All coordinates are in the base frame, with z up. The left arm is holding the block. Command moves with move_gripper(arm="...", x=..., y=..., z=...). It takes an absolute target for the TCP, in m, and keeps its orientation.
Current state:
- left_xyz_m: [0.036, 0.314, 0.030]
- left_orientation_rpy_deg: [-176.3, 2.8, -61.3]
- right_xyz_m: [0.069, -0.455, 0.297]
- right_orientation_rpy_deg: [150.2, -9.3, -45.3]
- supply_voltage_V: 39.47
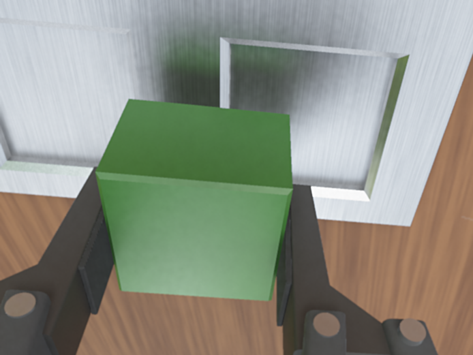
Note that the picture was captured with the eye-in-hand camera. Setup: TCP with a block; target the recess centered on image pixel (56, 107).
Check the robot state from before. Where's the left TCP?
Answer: [0.036, 0.314, 0.030]

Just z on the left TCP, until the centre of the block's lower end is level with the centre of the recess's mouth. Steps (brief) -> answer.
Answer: Now at [0.036, 0.314, 0.030]
Move by [0.000, 0.000, -0.009]
x: 0.036 + 0.000 = 0.036
y: 0.314 + 0.000 = 0.314
z: 0.030 - 0.009 = 0.021
So: move_gripper(arm="left", x=0.036, y=0.314, z=0.021)

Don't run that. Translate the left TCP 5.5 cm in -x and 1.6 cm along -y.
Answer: move_gripper(arm="left", x=-0.019, y=0.298, z=0.030)

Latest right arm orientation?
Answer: [150.2, -9.3, -45.3]
